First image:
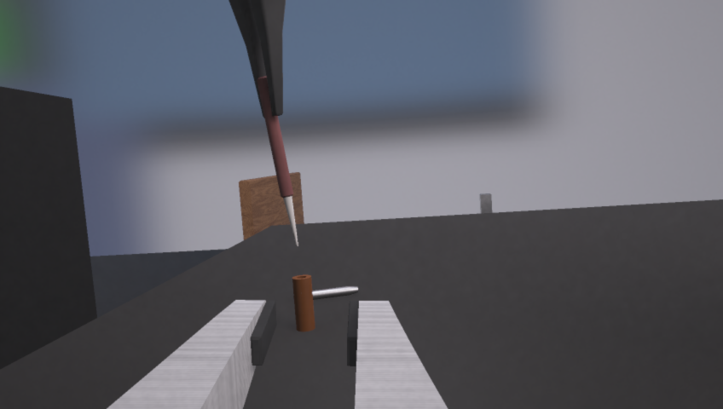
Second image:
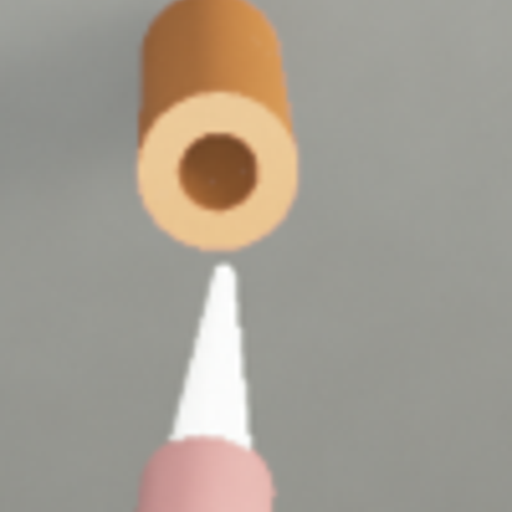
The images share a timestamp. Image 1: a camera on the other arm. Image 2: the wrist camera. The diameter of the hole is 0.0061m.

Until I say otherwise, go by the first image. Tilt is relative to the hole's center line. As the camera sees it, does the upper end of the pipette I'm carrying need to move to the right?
Yes
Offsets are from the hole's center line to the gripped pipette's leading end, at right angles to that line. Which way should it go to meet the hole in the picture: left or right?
Right
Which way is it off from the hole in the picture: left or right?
Left
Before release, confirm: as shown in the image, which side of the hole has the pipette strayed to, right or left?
Left
